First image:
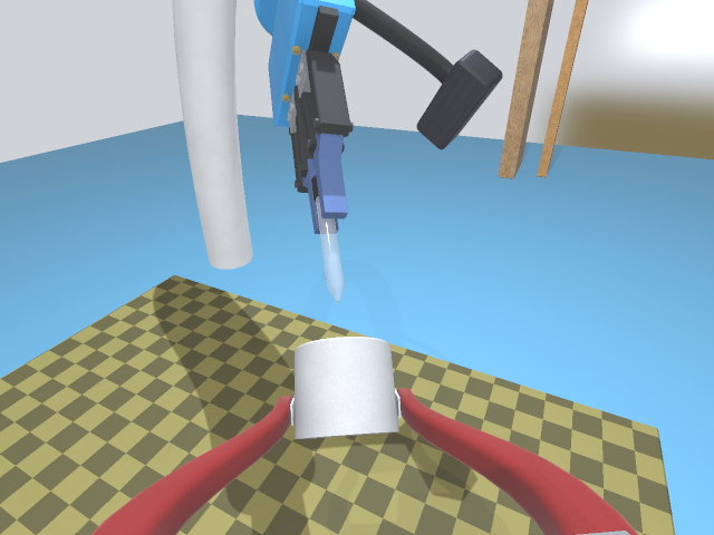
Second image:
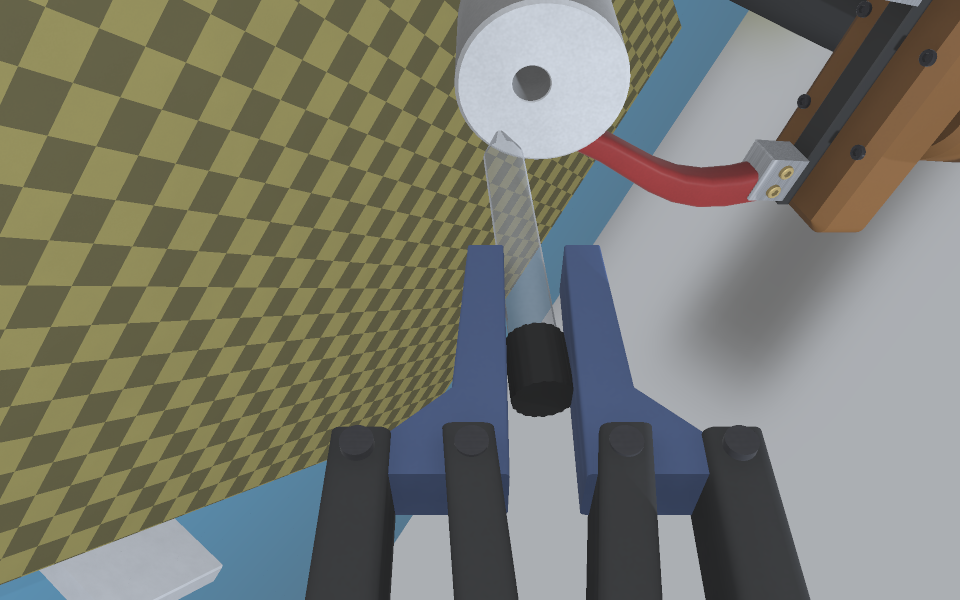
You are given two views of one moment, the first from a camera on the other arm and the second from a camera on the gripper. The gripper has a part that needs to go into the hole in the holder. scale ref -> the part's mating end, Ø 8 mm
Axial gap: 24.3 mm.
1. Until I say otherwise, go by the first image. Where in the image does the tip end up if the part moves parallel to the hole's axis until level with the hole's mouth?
[340, 352]
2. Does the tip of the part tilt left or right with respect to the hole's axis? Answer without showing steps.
right
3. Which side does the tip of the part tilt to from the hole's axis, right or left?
right
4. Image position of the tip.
[337, 301]
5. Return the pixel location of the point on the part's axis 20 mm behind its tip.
[332, 261]
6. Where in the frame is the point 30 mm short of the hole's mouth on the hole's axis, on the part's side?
[338, 284]
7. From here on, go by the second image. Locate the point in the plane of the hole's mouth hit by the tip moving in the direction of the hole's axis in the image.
[497, 78]
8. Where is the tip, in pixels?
[499, 134]
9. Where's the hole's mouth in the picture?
[531, 84]
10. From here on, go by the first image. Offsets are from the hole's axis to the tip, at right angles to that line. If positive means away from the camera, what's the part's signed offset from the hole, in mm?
+7.8 mm
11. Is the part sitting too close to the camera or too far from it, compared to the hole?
Too far
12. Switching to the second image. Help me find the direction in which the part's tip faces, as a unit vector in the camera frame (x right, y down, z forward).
[-0.09, -0.76, 0.64]
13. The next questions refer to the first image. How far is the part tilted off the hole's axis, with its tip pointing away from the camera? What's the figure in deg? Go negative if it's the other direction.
7
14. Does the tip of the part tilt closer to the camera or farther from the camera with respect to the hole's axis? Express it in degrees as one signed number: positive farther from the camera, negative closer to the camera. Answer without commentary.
7
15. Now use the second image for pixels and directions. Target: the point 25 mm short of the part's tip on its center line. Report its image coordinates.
[513, 218]
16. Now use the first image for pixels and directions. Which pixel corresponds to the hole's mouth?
[342, 349]
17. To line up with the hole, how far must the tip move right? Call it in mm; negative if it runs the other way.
0.9
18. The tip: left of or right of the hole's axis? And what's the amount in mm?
0.9 mm left
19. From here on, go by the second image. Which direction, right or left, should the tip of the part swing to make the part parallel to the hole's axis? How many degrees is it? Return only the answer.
4 degrees right
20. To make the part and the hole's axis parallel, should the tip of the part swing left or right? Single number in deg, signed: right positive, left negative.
4
